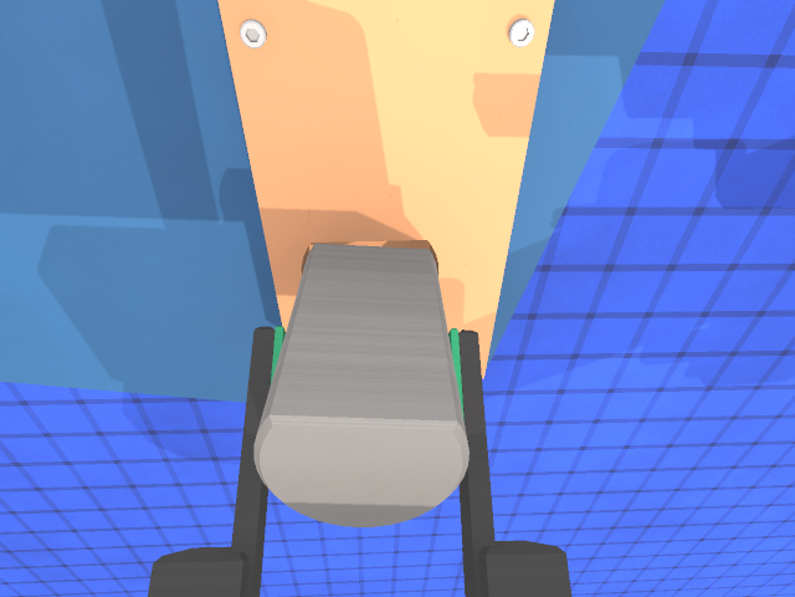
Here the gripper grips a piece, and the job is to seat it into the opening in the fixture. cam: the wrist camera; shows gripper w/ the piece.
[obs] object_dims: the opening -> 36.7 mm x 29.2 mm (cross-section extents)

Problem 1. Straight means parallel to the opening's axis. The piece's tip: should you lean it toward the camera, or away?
toward
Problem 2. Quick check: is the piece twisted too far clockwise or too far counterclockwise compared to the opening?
clockwise
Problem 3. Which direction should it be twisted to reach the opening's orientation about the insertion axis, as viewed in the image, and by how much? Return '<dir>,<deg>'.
counterclockwise,4
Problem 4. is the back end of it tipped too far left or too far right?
left
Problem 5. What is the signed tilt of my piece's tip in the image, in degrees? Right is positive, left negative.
2°
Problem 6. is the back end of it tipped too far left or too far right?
left
